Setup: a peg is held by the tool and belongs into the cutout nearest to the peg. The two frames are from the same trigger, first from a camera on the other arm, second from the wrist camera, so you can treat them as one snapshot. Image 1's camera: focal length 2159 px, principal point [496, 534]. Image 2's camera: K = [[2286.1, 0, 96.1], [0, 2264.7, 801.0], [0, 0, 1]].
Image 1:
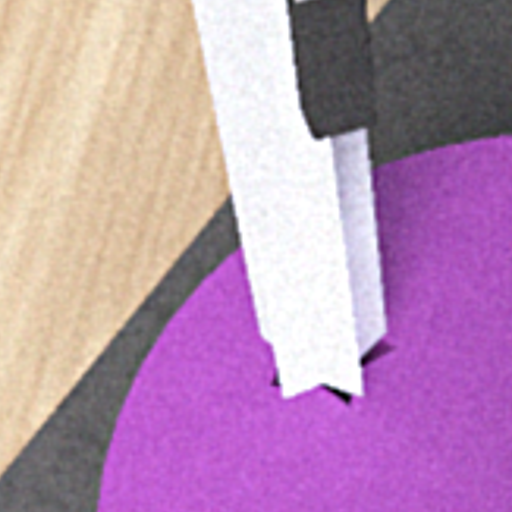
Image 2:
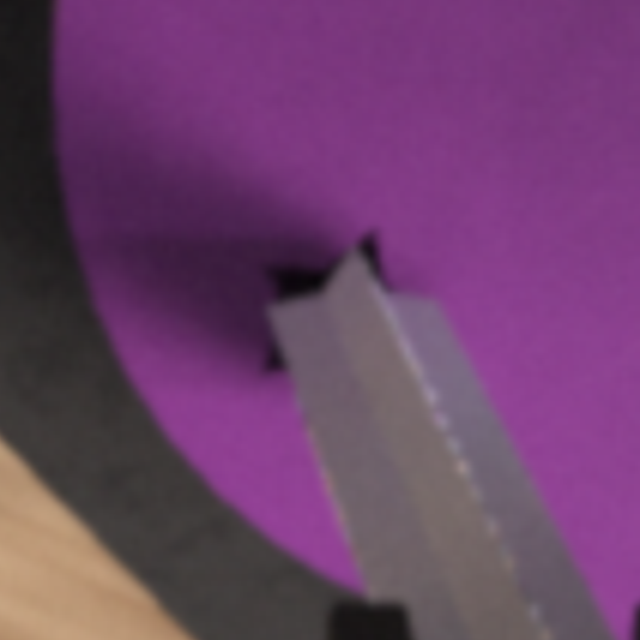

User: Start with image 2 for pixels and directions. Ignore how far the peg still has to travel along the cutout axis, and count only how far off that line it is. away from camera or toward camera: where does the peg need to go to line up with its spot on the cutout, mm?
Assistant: toward camera, 0.9 mm
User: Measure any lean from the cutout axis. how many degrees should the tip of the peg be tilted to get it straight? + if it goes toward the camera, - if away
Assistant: -2°
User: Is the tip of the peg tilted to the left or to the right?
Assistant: The tip is tilted to the left.
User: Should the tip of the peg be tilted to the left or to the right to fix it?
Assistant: The tip should be tilted to the right.
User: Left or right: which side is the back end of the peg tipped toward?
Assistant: Right
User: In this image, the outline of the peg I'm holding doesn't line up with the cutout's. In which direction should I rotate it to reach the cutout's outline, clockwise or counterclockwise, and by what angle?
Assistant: Clockwise, 18°.
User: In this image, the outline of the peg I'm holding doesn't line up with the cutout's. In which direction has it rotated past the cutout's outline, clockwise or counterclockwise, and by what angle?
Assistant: Counterclockwise, 18°.
